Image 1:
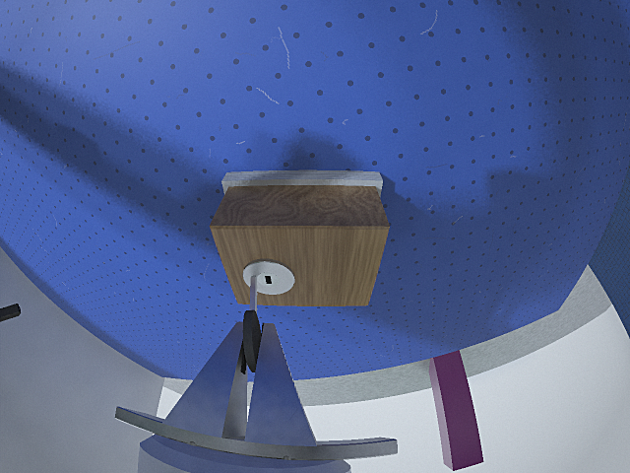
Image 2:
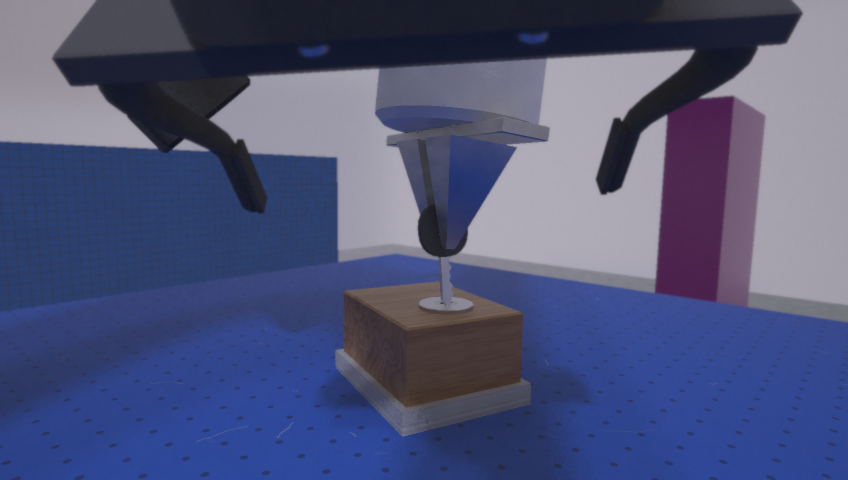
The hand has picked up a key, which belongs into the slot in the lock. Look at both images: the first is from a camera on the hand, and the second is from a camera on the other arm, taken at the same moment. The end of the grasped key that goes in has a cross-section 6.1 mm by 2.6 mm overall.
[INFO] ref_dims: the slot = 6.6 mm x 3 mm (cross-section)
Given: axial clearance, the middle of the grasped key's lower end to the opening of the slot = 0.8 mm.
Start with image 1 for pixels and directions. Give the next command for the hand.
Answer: Tilt the key's tail end 8° left and 2° away from the camera, pivoting on its leading end. Move the key 7.7 mm right and 1.3 mm away from the camera. Then slide it straight in.
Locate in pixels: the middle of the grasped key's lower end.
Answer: (254, 276)
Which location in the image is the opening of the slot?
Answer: (268, 279)
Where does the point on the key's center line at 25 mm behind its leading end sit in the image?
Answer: (253, 317)
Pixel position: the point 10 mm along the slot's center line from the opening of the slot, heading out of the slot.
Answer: (266, 295)
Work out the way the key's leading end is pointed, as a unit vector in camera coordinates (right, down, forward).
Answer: [-0.14, -0.66, 0.74]
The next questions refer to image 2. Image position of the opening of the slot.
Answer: (445, 302)
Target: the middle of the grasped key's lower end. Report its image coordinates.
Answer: (447, 305)
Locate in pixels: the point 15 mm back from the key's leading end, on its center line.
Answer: (445, 274)
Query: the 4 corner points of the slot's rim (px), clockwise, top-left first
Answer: (438, 302), (449, 301), (452, 302), (441, 304)
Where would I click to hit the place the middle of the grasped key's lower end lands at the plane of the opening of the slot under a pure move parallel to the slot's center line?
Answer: (447, 306)
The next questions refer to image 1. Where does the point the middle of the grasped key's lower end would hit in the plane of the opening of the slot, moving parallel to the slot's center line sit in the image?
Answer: (254, 275)
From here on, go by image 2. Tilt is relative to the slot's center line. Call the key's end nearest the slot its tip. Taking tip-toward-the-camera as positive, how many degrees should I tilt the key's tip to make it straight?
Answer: -7 degrees
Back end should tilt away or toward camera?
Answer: toward
